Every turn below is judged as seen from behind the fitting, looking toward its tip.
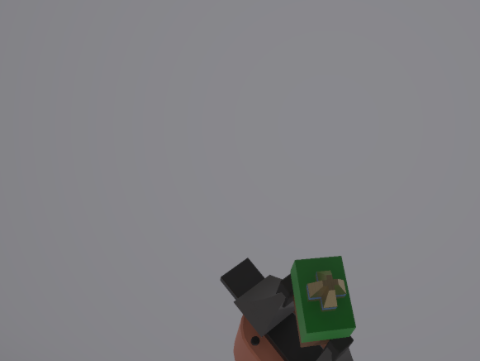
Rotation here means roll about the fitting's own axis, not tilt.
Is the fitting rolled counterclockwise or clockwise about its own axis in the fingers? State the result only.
Counterclockwise
